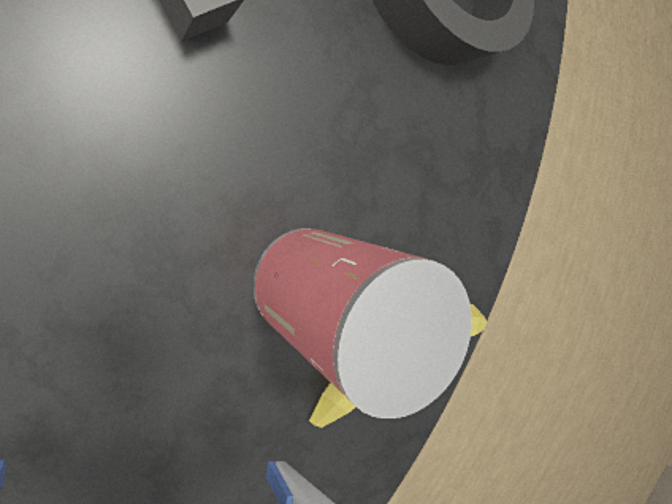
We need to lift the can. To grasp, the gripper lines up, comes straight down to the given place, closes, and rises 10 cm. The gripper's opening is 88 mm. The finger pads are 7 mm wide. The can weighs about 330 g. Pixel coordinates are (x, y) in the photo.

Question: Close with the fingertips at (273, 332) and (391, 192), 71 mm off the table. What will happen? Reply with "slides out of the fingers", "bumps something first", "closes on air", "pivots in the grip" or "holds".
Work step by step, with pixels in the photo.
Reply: Way in: clear.
The fingers overlap it by 51 mm from their tips.
They meet a corner or a slope.
That's too steep for friction to hold.
Answer: slides out of the fingers
